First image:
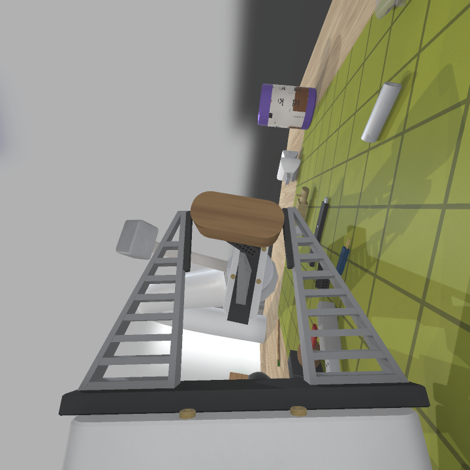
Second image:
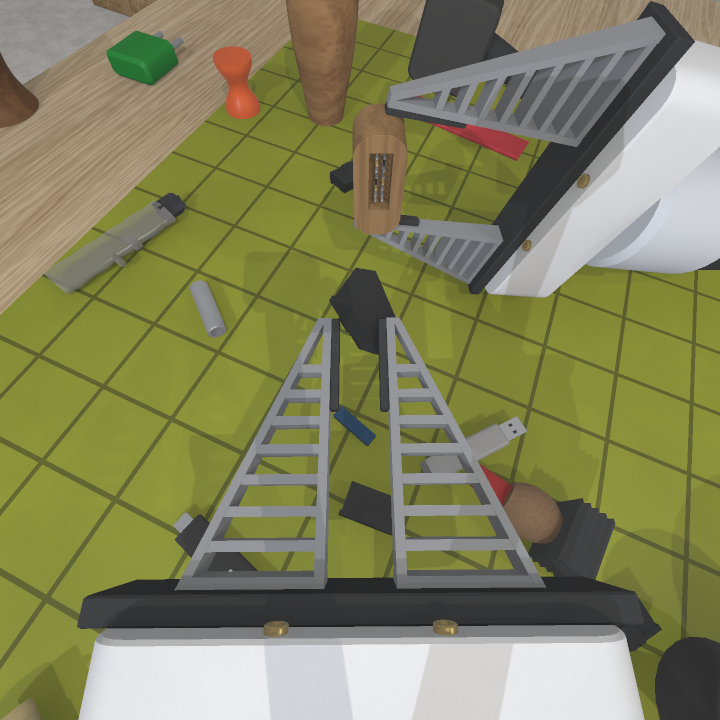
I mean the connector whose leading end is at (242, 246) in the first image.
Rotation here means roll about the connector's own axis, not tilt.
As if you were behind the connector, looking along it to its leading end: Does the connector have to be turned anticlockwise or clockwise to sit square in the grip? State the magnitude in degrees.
Clockwise, 24°
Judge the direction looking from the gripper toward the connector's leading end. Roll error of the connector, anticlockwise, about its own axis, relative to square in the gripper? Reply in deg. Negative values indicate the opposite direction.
24
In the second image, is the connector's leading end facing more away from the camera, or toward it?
Away
